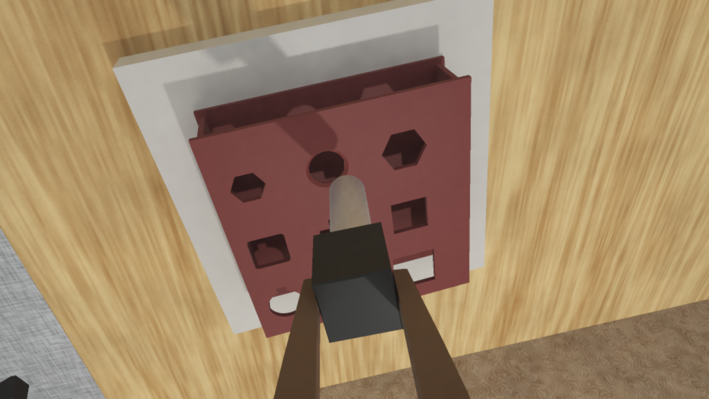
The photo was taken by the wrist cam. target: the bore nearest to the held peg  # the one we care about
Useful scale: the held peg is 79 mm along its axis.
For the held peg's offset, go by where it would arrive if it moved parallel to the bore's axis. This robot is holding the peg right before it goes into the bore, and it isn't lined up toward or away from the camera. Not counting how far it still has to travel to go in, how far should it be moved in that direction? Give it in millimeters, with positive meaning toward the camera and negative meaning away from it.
-2.2 mm
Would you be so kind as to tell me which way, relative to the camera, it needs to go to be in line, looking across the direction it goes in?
Away from the camera
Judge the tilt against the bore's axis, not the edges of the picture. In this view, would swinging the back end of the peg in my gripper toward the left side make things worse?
Yes
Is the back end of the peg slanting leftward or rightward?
It slants leftward.
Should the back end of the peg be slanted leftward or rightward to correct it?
It should be slanted rightward.
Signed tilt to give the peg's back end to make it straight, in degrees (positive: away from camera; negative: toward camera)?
+9°
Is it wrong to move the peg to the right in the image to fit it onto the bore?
Yes
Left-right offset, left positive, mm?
-5.0 mm
